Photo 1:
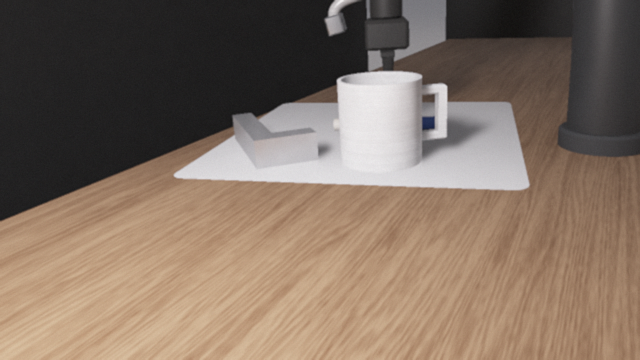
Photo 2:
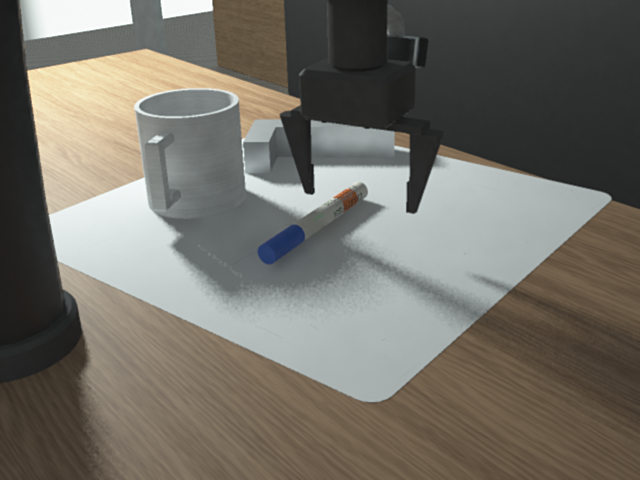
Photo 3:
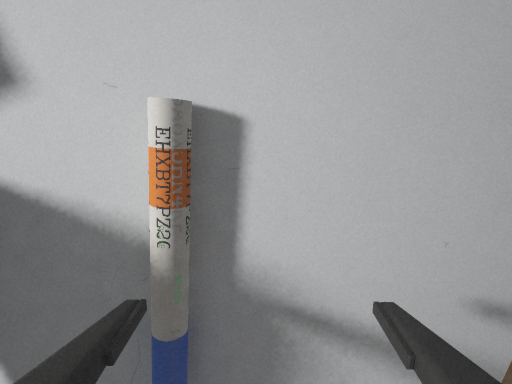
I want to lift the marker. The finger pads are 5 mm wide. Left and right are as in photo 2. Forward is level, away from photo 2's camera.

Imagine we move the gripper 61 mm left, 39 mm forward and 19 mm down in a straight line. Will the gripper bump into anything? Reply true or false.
true
